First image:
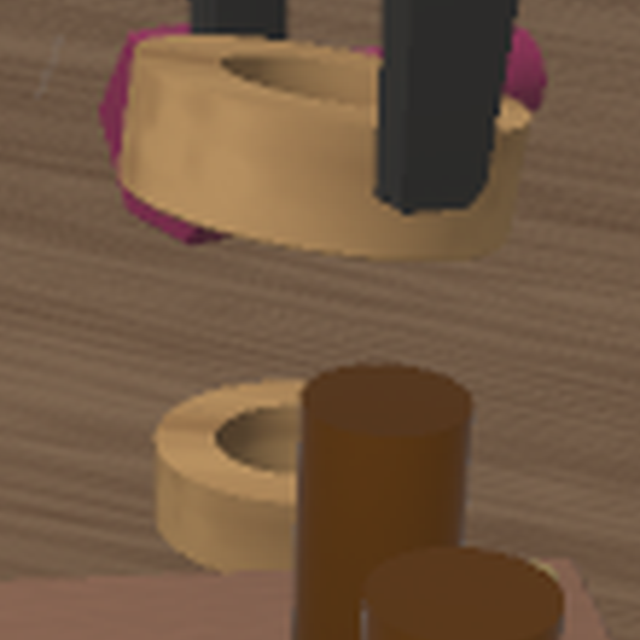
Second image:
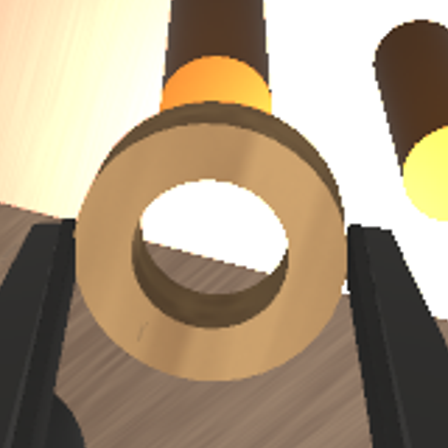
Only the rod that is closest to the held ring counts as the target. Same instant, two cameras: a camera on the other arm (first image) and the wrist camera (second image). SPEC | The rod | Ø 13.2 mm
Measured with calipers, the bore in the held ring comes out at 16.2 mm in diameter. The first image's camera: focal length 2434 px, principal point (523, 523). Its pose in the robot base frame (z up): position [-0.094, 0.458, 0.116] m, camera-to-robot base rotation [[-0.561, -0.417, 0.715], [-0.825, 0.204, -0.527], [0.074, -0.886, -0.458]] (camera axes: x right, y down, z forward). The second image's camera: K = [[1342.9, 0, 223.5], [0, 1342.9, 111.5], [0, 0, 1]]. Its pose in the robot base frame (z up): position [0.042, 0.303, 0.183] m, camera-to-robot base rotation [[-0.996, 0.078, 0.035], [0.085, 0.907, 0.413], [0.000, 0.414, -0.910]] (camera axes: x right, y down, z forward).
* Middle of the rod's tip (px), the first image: (387, 399)
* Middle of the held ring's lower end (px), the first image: (315, 206)
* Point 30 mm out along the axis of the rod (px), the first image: (407, 9)
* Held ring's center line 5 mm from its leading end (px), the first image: (326, 138)
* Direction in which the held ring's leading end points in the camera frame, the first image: [-0.18, 0.93, 0.33]
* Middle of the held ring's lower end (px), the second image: (215, 225)
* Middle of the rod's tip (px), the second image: (216, 108)
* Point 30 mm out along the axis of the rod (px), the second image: (214, 235)
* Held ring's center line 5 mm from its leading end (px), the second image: (212, 241)
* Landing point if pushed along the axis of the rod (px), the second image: (216, 158)
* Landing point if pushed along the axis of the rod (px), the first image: (307, 412)
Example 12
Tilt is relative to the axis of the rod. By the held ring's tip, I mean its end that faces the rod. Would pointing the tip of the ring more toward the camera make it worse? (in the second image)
No
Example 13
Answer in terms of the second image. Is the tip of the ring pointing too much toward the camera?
No
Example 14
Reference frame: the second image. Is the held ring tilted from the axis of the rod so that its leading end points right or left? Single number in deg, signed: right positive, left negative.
3.7
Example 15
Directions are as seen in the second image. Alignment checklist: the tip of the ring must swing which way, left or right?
left
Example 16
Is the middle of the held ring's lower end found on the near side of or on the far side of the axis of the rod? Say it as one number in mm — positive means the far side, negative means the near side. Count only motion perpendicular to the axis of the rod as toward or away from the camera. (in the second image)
6.6
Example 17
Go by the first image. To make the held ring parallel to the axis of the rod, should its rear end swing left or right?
Left
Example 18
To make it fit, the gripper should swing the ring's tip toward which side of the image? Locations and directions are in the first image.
Right
